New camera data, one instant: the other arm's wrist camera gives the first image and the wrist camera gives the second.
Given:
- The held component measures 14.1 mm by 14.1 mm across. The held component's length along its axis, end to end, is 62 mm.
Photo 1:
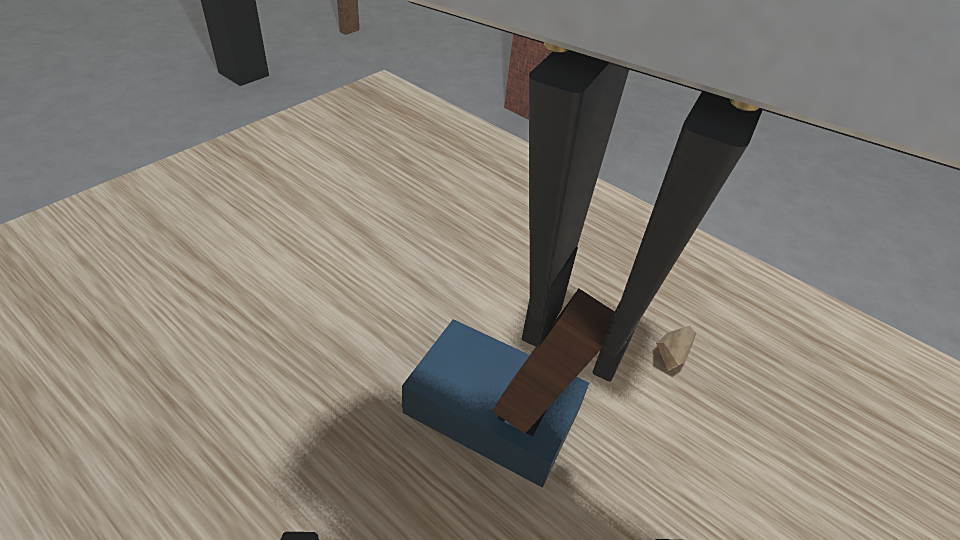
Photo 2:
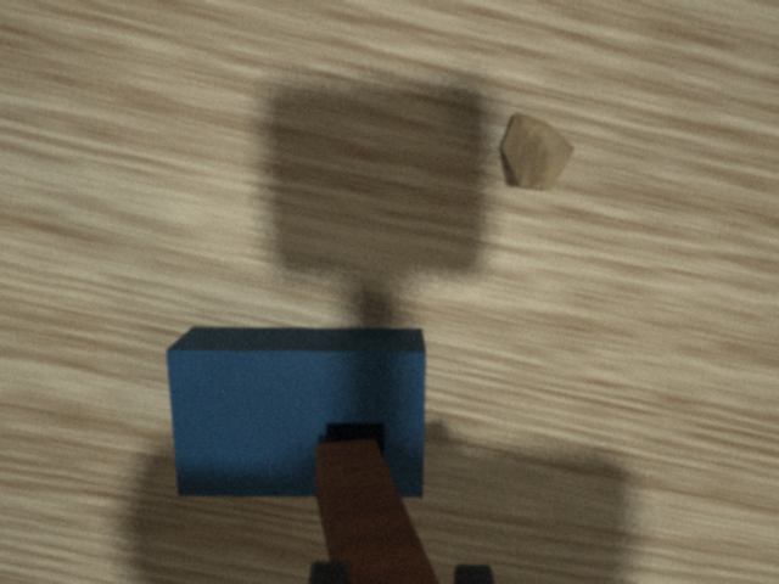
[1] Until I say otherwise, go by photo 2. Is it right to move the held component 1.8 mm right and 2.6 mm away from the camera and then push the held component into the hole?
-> Not yet. That move goes the wrong way. Tilt the held component's back end 14° left, pivoting on its leading end. Shift the held component 1.8 mm right and 2.6 mm towards the camera. Then slide it straight in.
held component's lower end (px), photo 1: x=517, y=407
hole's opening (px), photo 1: x=523, y=412
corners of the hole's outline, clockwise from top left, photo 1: x=513, y=389, x=548, y=406, x=532, y=436, x=497, y=418
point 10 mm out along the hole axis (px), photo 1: x=526, y=397
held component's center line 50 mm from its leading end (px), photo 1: x=573, y=337
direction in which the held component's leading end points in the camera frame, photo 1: [-0.29, 0.60, 0.75]
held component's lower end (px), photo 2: x=345, y=468
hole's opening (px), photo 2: x=355, y=449
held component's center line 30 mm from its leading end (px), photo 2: x=370, y=546
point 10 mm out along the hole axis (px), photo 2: x=352, y=470
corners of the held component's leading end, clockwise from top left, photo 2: x=315, y=444, x=374, y=438, x=373, y=491, x=316, y=497
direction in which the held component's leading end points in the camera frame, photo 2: [-0.24, -0.23, 0.94]
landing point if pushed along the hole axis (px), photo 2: x=346, y=458
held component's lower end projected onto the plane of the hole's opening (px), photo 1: x=515, y=414

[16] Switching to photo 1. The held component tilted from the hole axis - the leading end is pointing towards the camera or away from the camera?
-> away

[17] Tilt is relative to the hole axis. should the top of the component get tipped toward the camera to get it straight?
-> no

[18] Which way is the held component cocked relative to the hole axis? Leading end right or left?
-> left
